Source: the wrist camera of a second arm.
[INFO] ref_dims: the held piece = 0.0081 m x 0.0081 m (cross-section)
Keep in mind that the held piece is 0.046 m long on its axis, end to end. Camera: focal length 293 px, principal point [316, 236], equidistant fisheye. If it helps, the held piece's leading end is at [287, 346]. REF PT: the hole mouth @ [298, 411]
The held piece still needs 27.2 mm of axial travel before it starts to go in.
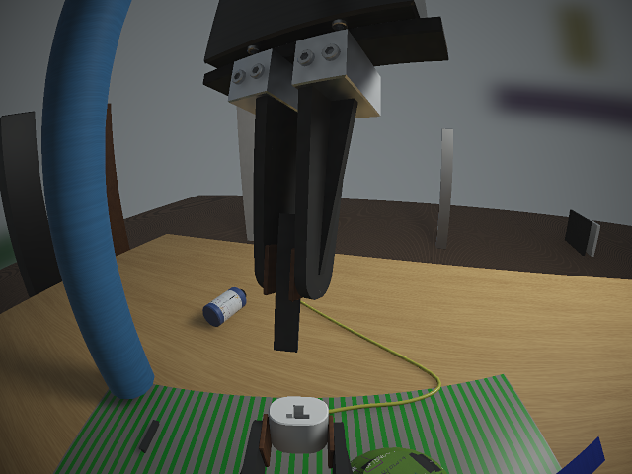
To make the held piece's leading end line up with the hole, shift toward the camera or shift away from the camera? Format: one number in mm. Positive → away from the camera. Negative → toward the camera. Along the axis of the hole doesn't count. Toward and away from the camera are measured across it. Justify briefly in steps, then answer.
Tip at [287, 346], hole at [298, 411]
Gap along the axis ≈ 27.2 mm
Pushed straight in, it lands at [289, 407]
Its miss has a component of 4.4 px away from the camera
Scale that way ≈ 1.53 px/mm
Offset = 4.4 / 1.53 = 2.9 mm
=> -2.9
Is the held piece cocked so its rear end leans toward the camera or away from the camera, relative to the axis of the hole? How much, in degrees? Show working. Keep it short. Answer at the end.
Tip at [287, 346]
30 mm back along its center line: [290, 262]
If it were straight, that would be at [284, 262]
The difference has a component of 0.2 px away from the camera
At about 0.48 px/mm, that's 0.2 / 0.48 = 0.4 mm
Its rear end leans asin(0.4 / 30) = 1° that way, so its tip points toward the camera
=> 1° away
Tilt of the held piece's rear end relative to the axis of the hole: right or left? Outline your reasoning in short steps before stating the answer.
Tip at [287, 346]
30 mm back along its center line: [290, 262]
If it were straight, that would be at [284, 262]
The difference has a component of 6.0 px right
At about 3.06 px/mm, that's 6.0 / 3.06 = 2.0 mm
Its rear end leans asin(2.0 / 30) = 4° that way, so its tip points left
=> right
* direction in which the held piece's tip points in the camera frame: [-0.06, 1.00, 0.05]
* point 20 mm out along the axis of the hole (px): [296, 367]
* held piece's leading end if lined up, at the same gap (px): [296, 349]
